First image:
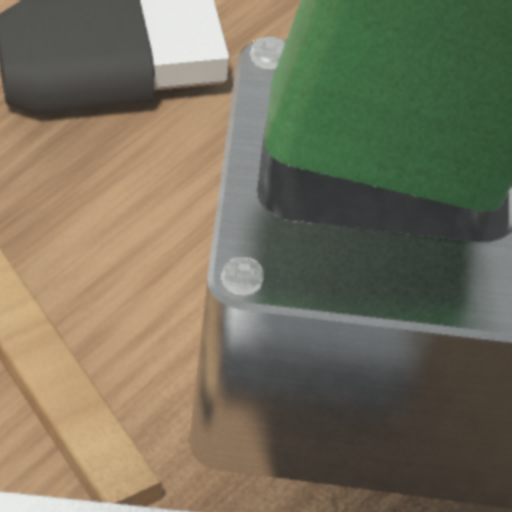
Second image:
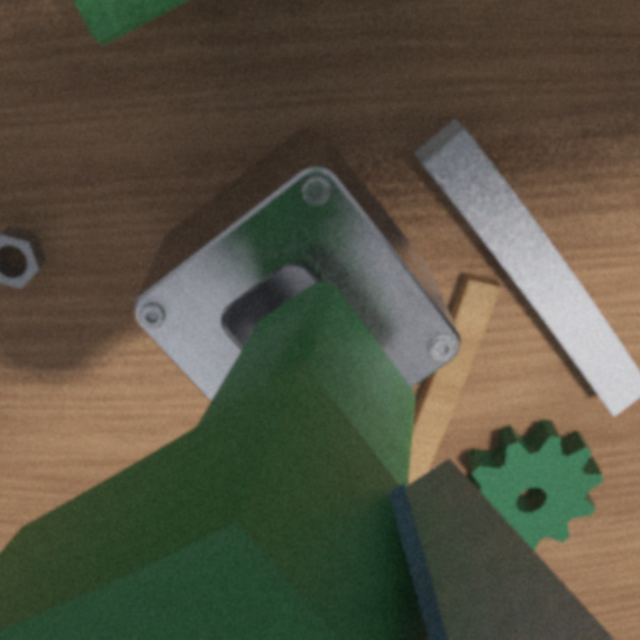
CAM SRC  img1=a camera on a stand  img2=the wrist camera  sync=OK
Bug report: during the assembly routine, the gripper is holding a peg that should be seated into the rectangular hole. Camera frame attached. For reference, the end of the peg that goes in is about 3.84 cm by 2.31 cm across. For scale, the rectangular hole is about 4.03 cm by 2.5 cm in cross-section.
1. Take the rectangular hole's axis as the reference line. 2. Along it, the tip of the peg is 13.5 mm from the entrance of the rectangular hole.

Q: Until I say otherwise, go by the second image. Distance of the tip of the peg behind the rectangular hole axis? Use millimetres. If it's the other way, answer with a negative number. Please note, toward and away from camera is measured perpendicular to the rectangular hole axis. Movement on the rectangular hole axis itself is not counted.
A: -1.7

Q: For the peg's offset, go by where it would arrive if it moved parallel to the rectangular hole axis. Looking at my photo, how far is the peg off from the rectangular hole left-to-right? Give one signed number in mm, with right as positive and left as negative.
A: +7.0 mm

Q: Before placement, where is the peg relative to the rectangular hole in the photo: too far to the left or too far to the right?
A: It's too far to the right.

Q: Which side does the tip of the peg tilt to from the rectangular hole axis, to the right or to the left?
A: right

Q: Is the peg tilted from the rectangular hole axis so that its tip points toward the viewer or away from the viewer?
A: away

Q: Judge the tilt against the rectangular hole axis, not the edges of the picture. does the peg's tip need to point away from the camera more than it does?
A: no

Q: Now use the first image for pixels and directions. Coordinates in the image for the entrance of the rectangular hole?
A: (387, 170)

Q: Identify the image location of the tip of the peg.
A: (384, 142)

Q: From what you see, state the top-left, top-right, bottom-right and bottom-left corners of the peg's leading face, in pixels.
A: (275, 72), (496, 125), (498, 215), (266, 160)

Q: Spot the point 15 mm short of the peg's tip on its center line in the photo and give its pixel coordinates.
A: (416, 69)

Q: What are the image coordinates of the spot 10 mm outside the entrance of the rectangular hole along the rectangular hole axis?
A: (397, 128)

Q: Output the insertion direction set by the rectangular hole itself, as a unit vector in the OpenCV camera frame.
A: [0.02, 0.58, 0.81]

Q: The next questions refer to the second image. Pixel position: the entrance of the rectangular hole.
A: (305, 347)

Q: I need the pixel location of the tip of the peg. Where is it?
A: (336, 364)

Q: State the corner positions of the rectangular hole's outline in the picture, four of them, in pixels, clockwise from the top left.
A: (216, 318), (295, 259), (391, 374), (314, 425)

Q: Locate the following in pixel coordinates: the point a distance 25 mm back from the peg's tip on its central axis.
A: (321, 413)

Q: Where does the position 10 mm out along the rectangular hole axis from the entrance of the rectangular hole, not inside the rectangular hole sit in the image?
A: (306, 366)

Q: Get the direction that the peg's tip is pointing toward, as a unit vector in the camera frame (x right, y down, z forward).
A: [0.27, -0.24, 0.93]

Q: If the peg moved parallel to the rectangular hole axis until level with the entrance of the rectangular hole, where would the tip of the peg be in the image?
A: (333, 338)

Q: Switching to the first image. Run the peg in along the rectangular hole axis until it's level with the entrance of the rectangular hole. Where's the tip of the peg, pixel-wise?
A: (371, 199)

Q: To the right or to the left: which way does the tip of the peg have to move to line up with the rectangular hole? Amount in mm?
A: right, 1.6 mm

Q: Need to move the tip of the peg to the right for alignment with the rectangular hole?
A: yes

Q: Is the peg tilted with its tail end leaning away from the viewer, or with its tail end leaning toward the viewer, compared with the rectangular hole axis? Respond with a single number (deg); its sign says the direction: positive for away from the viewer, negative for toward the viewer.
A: 7
